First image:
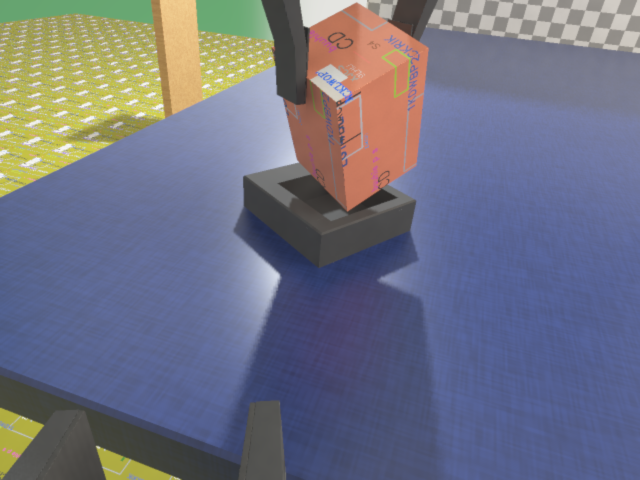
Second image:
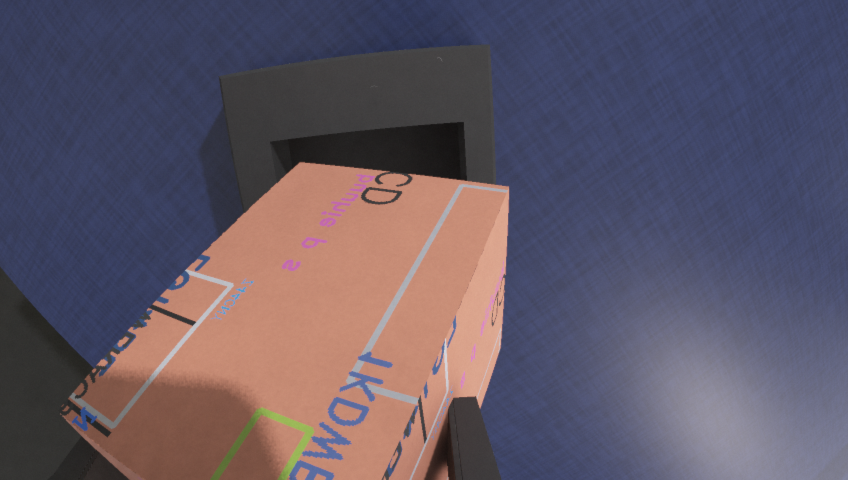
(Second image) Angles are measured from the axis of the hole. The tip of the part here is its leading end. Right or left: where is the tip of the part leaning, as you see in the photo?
right
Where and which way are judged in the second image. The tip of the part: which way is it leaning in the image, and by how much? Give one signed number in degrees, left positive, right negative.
-20°
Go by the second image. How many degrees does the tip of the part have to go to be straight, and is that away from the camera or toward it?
18°, away from the camera
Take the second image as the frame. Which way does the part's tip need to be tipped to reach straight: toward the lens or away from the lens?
Away from the lens, by 18°.
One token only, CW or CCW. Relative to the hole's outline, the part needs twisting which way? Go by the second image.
CCW
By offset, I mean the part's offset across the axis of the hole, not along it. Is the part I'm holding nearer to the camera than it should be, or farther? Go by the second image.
It's farther than it should be.
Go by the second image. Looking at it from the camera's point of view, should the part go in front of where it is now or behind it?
front
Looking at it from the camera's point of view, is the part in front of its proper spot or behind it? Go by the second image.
behind
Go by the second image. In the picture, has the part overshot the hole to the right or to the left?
It has overshot to the right.
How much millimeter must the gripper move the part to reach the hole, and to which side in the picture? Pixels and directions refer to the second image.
9 mm to the left
